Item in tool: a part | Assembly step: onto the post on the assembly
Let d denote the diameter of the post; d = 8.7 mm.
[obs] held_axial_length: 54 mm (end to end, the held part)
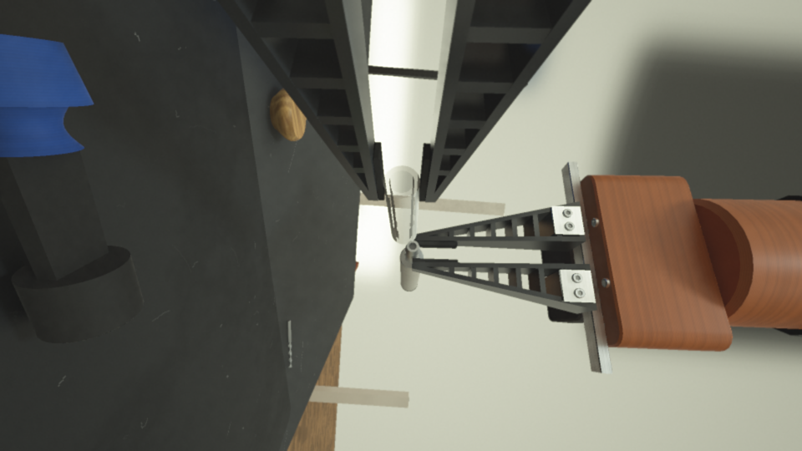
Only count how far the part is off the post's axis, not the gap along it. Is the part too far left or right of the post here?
left

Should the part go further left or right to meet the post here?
right

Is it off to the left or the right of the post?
left

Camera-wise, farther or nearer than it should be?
Farther

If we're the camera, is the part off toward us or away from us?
away from us

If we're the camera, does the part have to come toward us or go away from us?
toward us
